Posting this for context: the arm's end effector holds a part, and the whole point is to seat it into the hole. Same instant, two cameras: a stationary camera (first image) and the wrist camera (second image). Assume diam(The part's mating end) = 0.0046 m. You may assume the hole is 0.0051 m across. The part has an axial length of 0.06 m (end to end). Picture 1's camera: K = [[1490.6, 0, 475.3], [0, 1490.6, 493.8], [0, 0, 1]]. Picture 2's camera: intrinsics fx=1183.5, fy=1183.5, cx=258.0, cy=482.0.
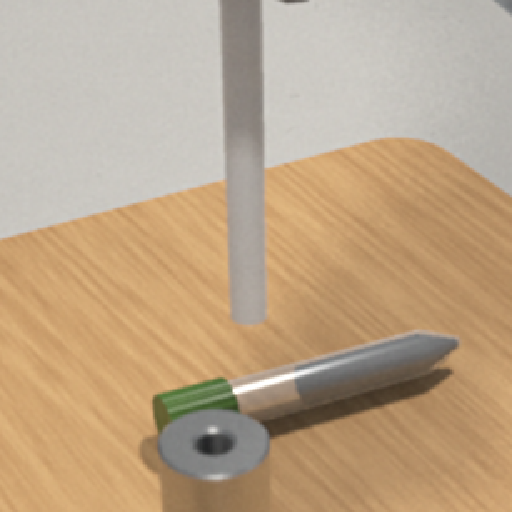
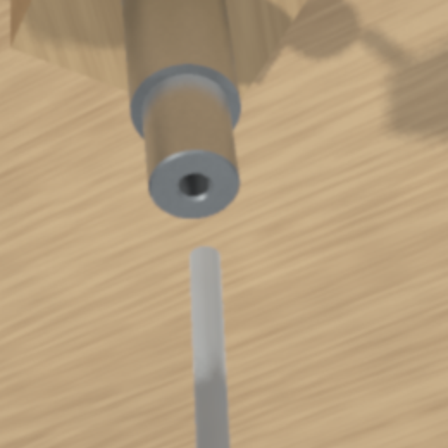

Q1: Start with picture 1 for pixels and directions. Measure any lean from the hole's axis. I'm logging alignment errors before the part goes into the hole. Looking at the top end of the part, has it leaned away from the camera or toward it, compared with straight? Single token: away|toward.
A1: away
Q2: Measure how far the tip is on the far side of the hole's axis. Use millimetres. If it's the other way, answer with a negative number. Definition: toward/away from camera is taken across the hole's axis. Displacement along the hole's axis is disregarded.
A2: 0.0
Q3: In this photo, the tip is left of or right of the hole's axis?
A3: Right
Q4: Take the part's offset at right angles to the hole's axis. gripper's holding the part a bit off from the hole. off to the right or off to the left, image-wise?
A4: to the right
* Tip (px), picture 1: (248, 315)
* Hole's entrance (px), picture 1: (214, 441)
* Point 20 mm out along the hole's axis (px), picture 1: (208, 316)
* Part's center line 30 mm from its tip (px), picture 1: (242, 87)
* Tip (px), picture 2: (204, 257)
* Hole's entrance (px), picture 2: (194, 187)
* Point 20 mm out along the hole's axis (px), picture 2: (204, 279)
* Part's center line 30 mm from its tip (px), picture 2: (211, 420)
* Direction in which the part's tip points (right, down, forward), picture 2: [-0.06, -0.84, 0.54]
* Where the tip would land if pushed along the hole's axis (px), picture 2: (194, 163)
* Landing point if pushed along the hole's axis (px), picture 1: (251, 440)
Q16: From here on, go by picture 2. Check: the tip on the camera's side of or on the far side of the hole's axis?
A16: Camera's side
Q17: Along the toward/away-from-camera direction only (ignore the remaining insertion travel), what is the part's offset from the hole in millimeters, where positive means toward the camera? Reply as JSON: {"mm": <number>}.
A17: {"mm": 5.0}
